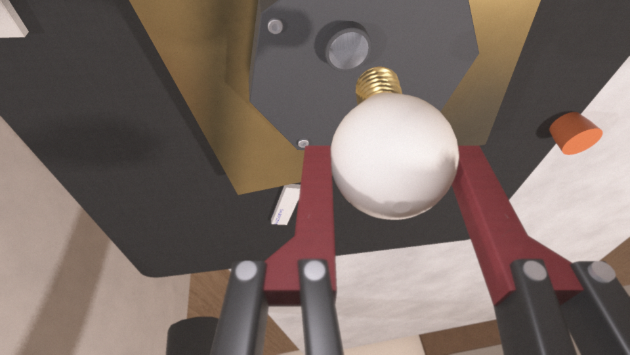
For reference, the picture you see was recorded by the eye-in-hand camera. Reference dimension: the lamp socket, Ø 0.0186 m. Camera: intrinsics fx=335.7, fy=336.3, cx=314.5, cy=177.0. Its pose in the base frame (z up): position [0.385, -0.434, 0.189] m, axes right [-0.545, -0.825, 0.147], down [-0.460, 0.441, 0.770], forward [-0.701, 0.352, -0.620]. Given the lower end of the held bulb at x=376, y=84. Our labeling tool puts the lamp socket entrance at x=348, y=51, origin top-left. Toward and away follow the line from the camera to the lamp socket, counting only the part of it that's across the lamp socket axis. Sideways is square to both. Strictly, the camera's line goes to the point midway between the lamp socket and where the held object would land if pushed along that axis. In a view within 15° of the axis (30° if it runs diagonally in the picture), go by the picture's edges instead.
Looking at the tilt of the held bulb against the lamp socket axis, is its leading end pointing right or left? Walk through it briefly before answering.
Leading end at x=376, y=84
50 mm back along its center line: x=397, y=183
If it were straight, that would be at x=420, y=185
The difference has a component of 20.7 px left
At about 3.48 px/mm, that's 20.7 / 3.48 = 5.9 mm
Its back end leans asin(5.9 / 50) = 7° that way, so its leading end points right
Final answer: Right

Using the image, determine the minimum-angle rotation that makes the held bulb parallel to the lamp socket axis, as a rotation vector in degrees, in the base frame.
[6, -6, 0]

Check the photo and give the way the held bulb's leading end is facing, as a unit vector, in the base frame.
[-0.11, -0.10, -0.99]

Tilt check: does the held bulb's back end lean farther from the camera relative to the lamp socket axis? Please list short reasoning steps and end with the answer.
If it were straight, the held bulb would be seen about 40° from end-on
It's seen about 35° from end-on
Its back end leans 40 - 35 = 5° closer to the camera, so its leading end points farther from the camera
Final answer: No

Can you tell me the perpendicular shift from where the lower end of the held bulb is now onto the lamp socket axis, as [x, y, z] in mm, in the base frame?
[-2.2, 5.8, 0.0]

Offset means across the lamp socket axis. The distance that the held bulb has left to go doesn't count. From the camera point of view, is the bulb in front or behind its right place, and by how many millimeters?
In front, 3.0 mm

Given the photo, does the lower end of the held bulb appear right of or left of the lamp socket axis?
Right

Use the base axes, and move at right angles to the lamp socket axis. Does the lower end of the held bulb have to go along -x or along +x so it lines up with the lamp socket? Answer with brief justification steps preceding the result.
Move right ≈ -5.4 mm, along [-0.15, -0.99, 0.00]
Move farther from the camera ≈ 3.0 mm, along [-0.99, 0.15, 0.00]
x: -5.4 × -0.15 + 3.0 × -0.99 = -2.2 mm
Final answer: -x

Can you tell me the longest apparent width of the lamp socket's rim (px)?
41 px

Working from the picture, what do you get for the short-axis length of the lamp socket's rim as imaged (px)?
34 px

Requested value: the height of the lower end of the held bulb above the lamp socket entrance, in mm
33.3 mm

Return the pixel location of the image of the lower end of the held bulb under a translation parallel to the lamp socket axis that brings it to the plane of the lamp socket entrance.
x=357, y=40

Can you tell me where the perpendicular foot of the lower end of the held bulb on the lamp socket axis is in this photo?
x=366, y=96

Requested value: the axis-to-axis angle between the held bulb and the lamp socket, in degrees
9°

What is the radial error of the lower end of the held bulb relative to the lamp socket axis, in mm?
6.2 mm
